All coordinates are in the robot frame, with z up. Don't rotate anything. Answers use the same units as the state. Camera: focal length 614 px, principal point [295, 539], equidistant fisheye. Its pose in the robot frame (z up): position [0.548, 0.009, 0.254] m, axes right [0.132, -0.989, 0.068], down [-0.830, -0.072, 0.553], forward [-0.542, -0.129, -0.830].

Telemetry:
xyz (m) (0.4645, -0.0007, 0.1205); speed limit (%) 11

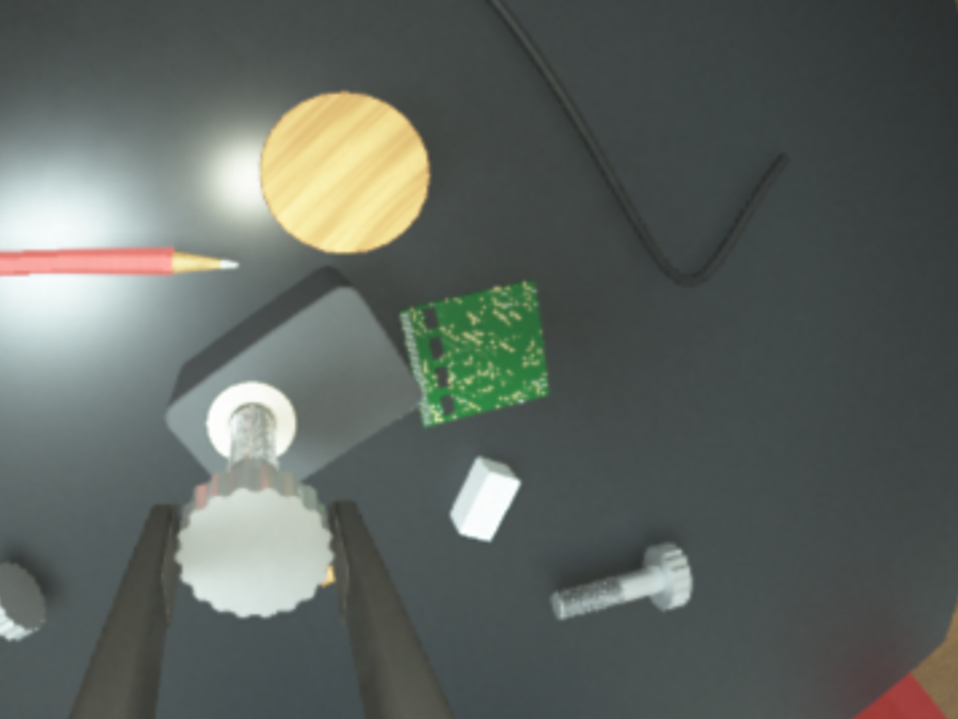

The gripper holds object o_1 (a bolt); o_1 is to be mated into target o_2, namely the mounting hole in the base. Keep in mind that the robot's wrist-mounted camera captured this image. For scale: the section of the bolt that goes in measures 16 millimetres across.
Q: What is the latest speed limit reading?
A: 11%
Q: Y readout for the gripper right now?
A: -0.0007
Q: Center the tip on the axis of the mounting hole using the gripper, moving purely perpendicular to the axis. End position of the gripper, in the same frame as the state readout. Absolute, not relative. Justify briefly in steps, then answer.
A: Now at (0.4645, -0.0007, 0.1205)
Move by (0.0002, 0.0001, 0.0000)
x: 0.4645 + 0.0002 = 0.4647
y: -0.0007 + 0.0001 = -0.0006
z: 0.1205 + 0.0000 = 0.1205
=> (0.4647, -0.0006, 0.1205)
